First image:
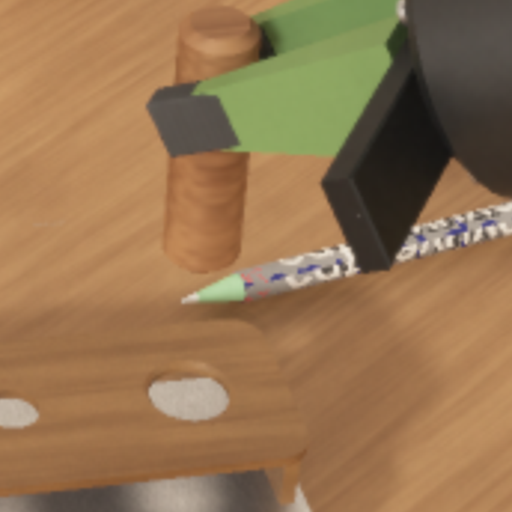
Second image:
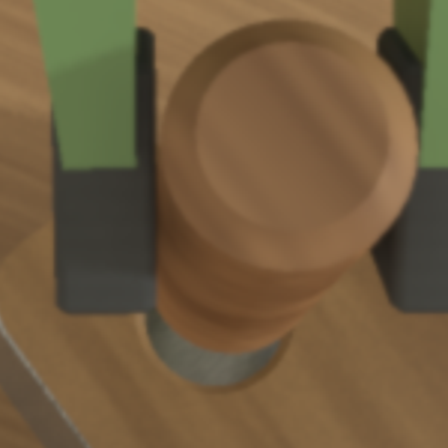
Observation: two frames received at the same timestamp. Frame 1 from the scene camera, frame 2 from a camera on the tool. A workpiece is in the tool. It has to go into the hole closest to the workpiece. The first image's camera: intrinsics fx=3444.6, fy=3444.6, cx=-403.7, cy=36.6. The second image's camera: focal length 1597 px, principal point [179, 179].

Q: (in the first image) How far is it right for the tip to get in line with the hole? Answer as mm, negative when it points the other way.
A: 1
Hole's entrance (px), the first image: [189, 390]
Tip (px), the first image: [200, 254]
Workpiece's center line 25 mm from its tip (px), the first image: [209, 152]
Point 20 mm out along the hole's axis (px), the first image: [198, 312]
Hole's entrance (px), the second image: [215, 313]
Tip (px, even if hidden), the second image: [229, 273]
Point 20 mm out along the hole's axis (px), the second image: [222, 286]
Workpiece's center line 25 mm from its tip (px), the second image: [251, 226]
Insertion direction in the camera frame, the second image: [-0.01, 0.22, 0.98]
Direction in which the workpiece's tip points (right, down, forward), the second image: [-0.03, 0.20, 0.98]
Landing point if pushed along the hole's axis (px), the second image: [215, 323]
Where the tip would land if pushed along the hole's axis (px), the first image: [184, 388]

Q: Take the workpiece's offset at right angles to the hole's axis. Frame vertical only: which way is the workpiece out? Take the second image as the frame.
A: Toward the bottom

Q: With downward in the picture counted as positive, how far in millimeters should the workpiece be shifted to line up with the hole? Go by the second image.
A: -1 mm
